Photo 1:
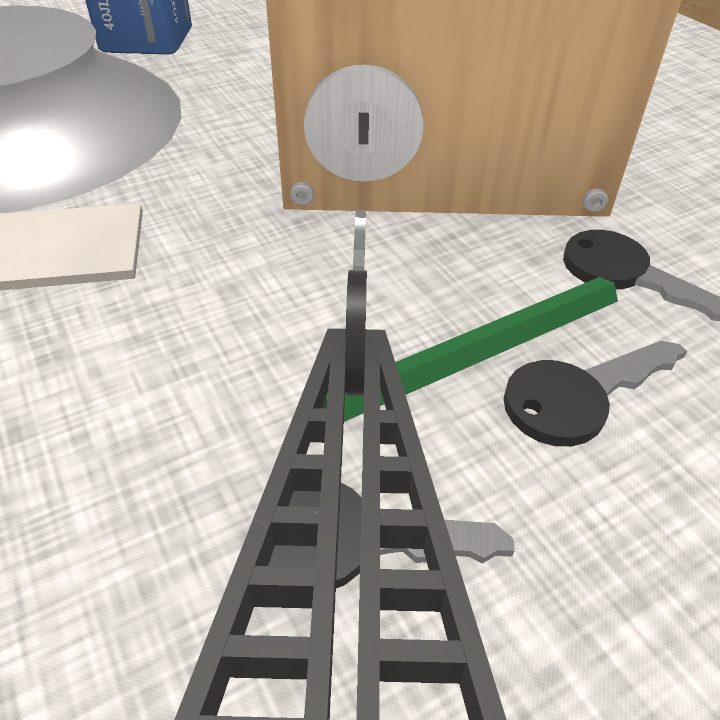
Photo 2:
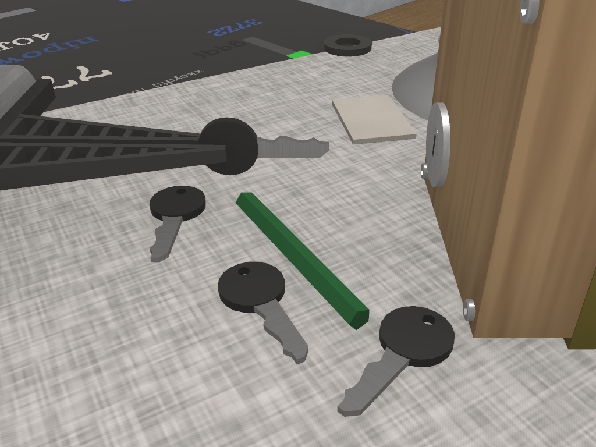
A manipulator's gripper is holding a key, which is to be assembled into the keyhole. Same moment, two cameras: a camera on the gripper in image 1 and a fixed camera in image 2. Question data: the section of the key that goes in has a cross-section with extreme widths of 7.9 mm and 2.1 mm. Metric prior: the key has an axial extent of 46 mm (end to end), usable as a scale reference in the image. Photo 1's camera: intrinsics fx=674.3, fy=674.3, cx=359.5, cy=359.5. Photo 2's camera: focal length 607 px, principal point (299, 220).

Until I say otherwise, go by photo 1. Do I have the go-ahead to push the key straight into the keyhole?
Yes. It's lined up and straight, so guide it straight in.
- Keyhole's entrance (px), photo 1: (363, 128)
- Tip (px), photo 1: (360, 214)
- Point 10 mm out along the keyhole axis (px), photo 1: (362, 149)
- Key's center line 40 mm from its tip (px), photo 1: (355, 354)
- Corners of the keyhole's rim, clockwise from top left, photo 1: (358, 112), (369, 112), (368, 144), (358, 144)
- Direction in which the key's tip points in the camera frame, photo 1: [0.02, -0.72, 0.69]
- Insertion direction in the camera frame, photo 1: [0.02, -0.72, 0.69]
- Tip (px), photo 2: (328, 146)
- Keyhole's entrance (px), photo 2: (434, 145)
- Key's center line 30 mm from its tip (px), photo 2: (242, 146)
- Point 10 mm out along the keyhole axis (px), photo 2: (405, 145)
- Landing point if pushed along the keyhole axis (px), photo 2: (434, 145)
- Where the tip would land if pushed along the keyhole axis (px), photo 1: (364, 128)
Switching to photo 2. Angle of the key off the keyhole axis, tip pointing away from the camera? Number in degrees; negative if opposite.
0.0
